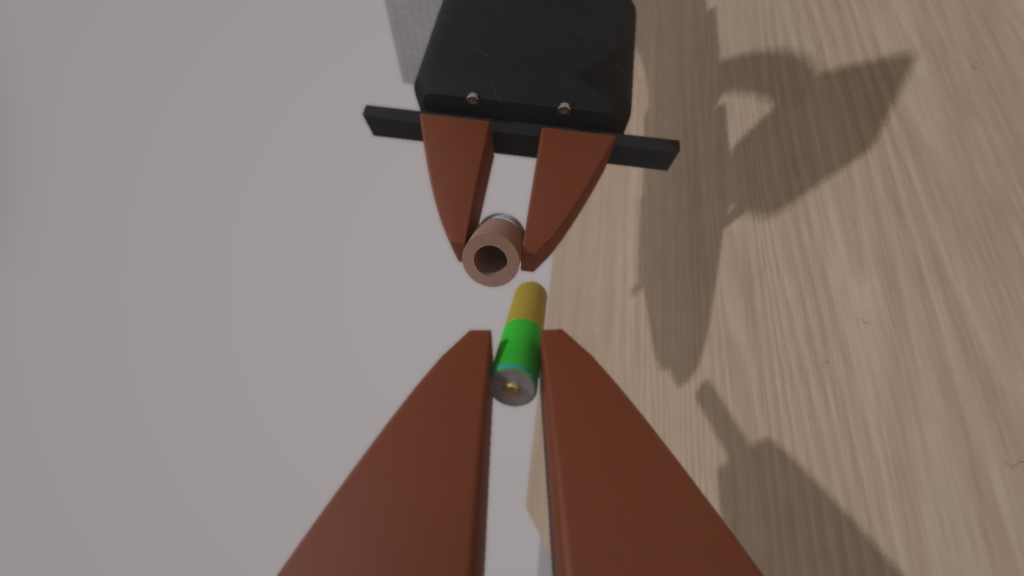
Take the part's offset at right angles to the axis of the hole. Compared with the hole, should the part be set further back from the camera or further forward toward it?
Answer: Further forward
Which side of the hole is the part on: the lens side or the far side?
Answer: the far side
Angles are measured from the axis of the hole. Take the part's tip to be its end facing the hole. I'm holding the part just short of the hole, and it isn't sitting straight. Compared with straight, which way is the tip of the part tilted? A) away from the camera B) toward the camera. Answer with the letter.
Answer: A
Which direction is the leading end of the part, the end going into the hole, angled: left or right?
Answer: right
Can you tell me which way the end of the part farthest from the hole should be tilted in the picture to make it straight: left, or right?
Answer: Right
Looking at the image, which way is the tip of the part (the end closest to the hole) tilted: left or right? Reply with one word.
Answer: right
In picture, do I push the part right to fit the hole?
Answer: No
